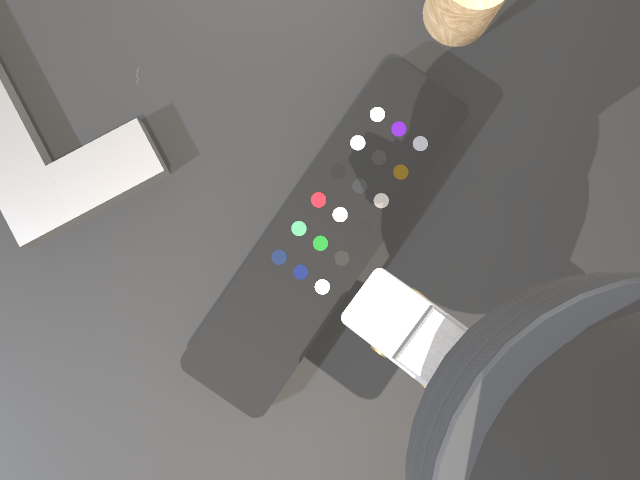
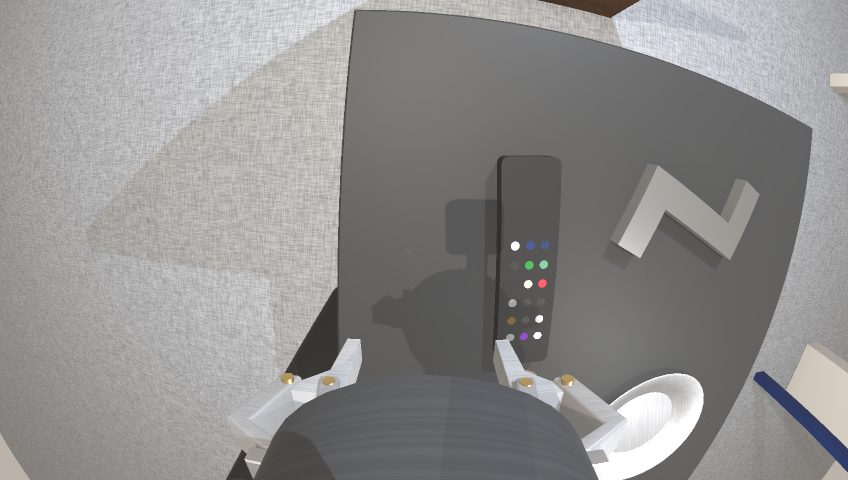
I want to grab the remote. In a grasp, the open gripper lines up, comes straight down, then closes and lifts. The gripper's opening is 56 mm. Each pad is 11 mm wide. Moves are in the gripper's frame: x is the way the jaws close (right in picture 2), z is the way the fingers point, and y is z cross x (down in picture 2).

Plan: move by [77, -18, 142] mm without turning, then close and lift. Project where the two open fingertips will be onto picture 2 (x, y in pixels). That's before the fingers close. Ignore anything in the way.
[491, 229] and [560, 230]

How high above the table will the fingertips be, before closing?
11 mm

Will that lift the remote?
Yes.

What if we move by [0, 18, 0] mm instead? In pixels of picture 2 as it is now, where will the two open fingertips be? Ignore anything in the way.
[364, 383] and [490, 383]

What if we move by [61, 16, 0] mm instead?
[502, 380] and [614, 370]

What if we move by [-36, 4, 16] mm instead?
[295, 335] and [410, 340]
